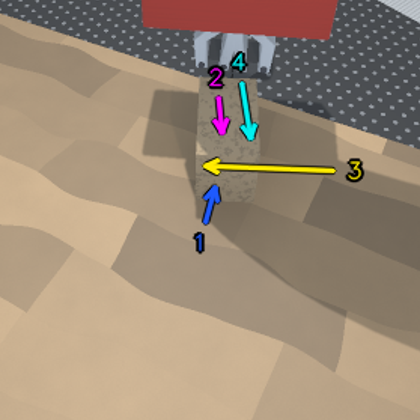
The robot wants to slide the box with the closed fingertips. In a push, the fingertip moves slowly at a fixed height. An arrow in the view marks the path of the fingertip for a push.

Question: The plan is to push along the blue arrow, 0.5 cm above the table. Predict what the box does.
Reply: It slides along with almost no turn.
